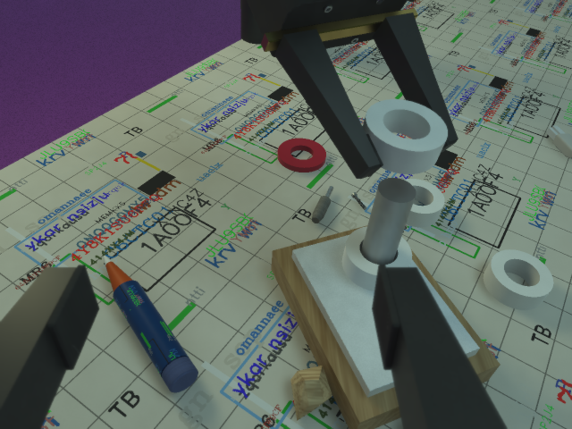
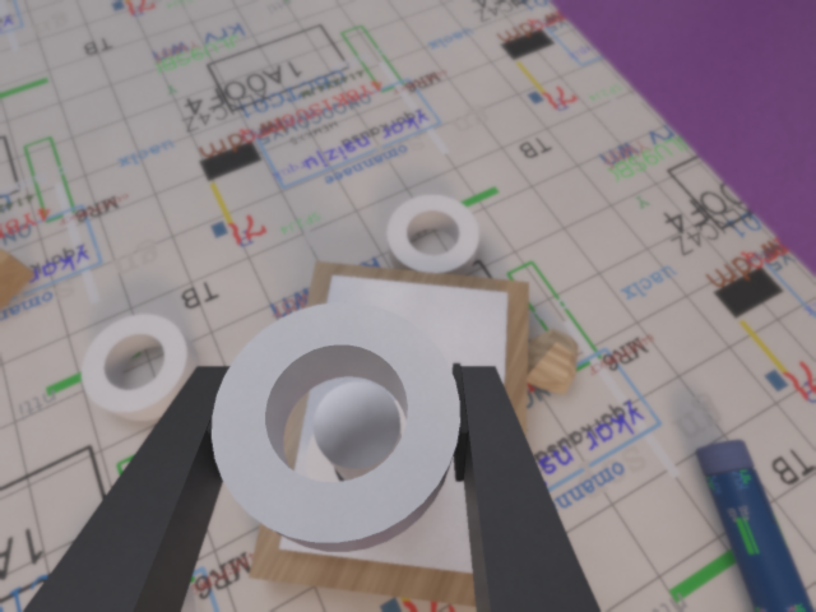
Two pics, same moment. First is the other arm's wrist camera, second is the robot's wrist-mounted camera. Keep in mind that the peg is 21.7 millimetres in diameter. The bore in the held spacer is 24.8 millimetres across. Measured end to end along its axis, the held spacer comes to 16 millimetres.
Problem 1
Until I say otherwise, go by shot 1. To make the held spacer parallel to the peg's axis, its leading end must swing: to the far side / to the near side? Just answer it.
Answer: Near side

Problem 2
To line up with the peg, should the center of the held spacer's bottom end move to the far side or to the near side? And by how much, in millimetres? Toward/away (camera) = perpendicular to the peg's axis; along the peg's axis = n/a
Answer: Near side, 5.0 mm

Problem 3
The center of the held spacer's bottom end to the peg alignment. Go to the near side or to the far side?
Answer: Near side

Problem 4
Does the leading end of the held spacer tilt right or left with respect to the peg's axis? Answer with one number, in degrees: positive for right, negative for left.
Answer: -3

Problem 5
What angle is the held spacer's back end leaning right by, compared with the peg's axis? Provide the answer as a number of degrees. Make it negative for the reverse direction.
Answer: 3

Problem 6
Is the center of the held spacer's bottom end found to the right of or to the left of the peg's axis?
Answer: Left
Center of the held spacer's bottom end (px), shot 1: (398, 147)
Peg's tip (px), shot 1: (397, 189)
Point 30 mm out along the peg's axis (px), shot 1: (410, 146)
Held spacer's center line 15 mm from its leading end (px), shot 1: (406, 125)
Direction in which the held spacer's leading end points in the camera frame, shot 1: [-0.10, 0.66, 0.74]
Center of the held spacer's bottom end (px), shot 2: (345, 434)
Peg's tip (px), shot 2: (356, 423)
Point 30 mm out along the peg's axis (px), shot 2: (343, 389)
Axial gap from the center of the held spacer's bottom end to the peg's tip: 24.7 mm
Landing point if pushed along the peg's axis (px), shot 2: (356, 455)
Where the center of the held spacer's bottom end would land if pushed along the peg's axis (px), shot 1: (388, 181)

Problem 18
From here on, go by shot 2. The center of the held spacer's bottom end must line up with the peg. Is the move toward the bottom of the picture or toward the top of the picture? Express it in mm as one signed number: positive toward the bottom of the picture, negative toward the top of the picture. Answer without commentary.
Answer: -7.7

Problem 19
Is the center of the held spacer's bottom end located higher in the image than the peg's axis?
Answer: No
